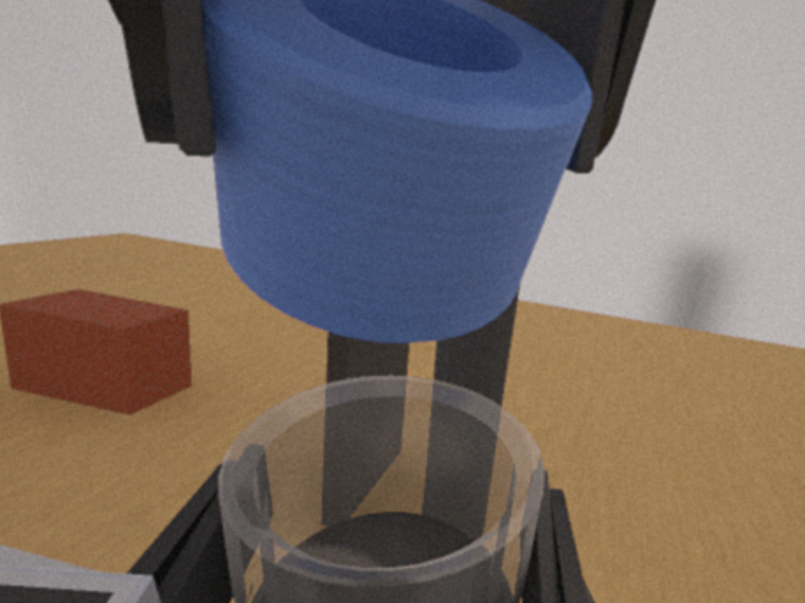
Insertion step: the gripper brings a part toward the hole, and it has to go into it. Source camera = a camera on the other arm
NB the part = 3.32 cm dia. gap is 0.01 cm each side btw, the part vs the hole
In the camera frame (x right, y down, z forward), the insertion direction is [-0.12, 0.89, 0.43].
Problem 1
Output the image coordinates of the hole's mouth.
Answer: (392, 452)
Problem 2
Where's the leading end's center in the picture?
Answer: (383, 237)
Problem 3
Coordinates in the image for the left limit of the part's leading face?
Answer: (223, 212)
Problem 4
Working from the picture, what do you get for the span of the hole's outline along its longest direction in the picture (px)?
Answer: 265
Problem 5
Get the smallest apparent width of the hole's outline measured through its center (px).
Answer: 168
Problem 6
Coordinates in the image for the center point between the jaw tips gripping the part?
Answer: (399, 153)
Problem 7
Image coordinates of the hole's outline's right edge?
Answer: (515, 450)
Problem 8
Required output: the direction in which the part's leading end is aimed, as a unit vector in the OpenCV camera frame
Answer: [-0.28, 0.69, 0.67]
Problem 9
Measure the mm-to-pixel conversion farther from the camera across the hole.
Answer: 4.8
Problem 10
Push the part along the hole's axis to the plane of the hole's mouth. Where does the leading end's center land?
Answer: (378, 434)
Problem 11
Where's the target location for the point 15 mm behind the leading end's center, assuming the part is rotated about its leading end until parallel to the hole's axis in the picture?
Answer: (386, 95)
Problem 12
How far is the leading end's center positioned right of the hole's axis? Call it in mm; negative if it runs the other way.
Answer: -2
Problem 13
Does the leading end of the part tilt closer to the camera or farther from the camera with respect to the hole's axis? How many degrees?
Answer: 19.3° farther
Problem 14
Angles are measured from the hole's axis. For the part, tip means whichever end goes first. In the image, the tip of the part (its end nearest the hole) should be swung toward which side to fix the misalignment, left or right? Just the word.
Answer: right
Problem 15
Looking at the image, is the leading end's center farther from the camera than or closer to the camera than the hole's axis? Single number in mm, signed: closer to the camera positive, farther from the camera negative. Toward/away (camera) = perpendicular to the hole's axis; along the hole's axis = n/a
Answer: -4
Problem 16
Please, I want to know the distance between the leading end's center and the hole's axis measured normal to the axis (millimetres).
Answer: 4
